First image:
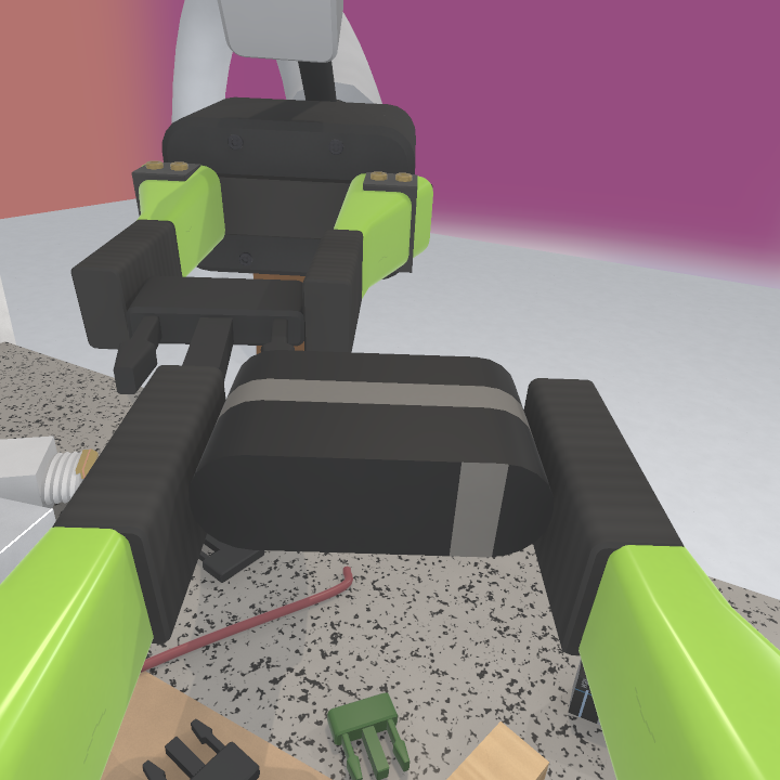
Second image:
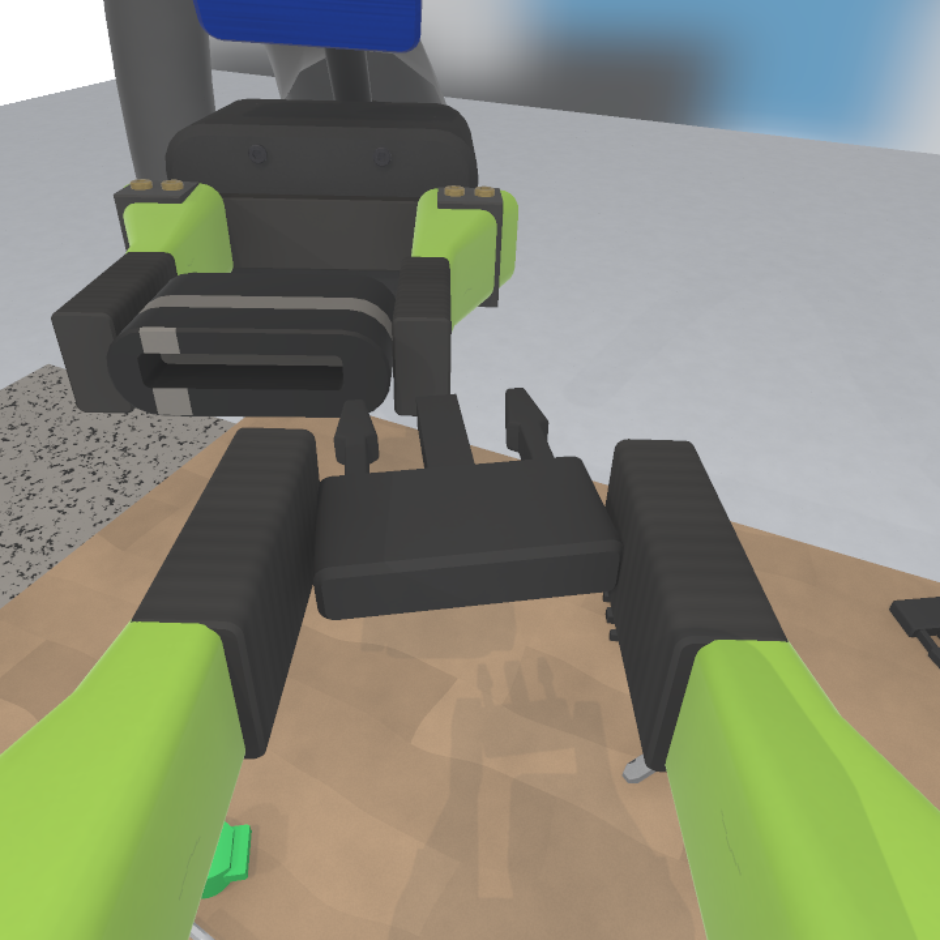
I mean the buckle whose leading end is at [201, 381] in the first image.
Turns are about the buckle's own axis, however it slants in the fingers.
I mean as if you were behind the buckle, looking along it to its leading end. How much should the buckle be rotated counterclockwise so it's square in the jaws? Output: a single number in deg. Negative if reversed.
-2.0
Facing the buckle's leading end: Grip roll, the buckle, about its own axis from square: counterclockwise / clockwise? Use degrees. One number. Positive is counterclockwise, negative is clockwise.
-2.0
